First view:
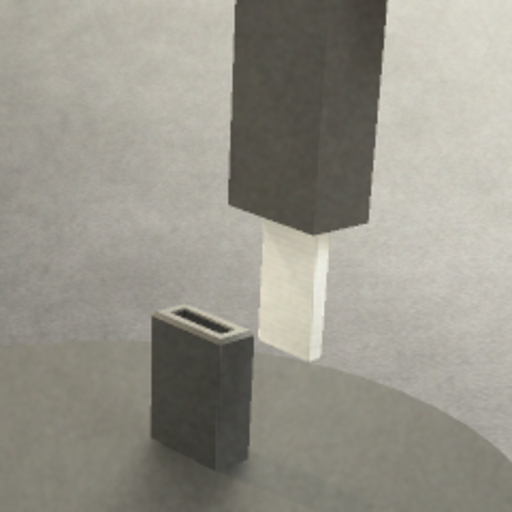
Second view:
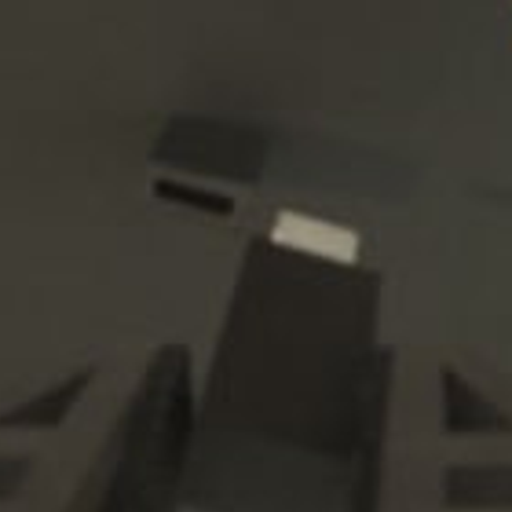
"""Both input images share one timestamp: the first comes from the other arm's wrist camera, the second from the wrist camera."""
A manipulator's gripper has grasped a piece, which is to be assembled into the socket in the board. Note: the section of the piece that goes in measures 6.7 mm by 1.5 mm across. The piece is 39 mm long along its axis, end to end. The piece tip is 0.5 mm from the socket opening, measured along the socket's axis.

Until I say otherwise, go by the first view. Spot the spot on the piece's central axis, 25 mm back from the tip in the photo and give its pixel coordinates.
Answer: [307, 47]
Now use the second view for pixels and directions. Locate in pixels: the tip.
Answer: [317, 229]
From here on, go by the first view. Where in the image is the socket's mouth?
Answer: [202, 320]
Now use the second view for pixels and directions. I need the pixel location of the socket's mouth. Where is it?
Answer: [193, 198]
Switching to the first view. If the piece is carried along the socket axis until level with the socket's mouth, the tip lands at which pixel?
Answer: [288, 354]
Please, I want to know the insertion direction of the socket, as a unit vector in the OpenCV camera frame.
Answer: [-0.05, 0.86, 0.50]
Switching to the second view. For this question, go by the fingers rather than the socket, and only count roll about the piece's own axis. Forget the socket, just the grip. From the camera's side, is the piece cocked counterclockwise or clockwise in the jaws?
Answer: clockwise
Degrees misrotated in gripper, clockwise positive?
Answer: +19°
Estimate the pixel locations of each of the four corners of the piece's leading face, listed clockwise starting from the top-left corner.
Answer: [282, 210], [357, 233], [352, 248], [277, 225]
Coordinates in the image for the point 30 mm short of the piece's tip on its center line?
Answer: [281, 406]
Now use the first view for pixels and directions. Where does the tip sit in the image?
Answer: [288, 348]
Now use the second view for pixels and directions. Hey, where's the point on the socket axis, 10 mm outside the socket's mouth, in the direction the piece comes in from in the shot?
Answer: [173, 244]
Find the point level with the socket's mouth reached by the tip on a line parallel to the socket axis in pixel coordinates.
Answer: [317, 227]
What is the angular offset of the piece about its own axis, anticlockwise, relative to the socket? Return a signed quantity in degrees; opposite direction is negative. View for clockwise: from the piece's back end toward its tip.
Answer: -2
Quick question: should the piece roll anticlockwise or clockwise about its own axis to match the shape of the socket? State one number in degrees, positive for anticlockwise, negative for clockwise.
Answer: 2
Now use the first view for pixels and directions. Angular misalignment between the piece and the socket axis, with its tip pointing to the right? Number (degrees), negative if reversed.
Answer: 0
